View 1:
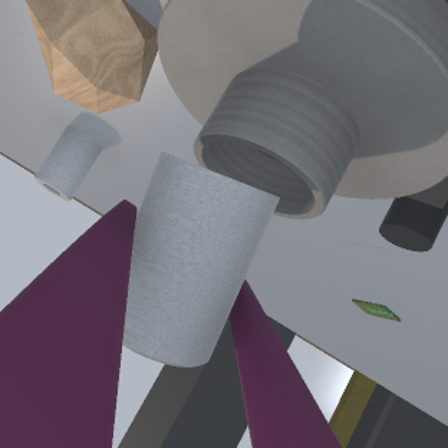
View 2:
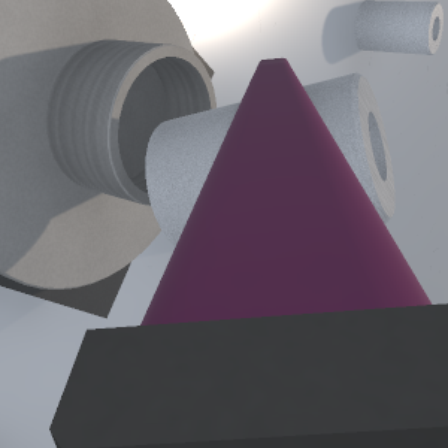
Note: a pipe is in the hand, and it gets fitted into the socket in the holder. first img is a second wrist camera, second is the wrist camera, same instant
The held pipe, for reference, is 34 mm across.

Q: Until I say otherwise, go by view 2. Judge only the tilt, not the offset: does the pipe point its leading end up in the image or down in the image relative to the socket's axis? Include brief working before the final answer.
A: Leading end at [183, 185]
30 mm back along its center line: [293, 163]
If it were straight, that would be at [285, 211]
The difference has a component of 48.1 px up in the image
At about 4.32 px/mm, that's 48.1 / 4.32 = 11.1 mm
Its back end leans asin(11.1 / 30) = 22° that way, so its leading end points down in the image
Answer: Down
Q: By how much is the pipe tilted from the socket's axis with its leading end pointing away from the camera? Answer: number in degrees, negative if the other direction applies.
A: -7
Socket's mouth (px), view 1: [256, 180]
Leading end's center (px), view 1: [220, 174]
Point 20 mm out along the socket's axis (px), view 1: [222, 238]
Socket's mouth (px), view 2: [169, 127]
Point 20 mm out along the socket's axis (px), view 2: [232, 138]
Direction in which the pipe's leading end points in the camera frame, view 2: [-0.91, 0.19, 0.37]
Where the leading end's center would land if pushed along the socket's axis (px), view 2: [160, 180]
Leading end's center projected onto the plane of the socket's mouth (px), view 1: [234, 150]
